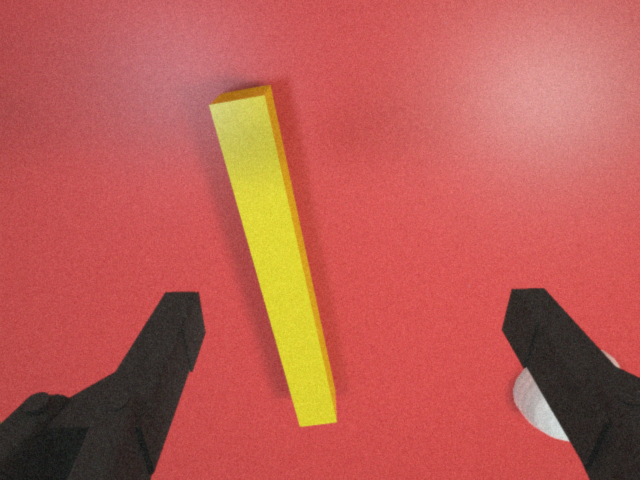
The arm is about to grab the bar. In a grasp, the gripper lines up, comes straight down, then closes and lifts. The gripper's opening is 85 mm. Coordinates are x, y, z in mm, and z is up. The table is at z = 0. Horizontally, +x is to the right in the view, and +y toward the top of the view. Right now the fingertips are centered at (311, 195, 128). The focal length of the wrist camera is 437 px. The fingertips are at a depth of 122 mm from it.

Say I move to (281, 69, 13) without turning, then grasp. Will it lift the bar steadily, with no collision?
Yes.

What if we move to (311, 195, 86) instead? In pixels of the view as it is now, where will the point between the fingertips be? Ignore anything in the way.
(345, 239)

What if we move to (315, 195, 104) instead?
(358, 265)

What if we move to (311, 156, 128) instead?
(350, 408)
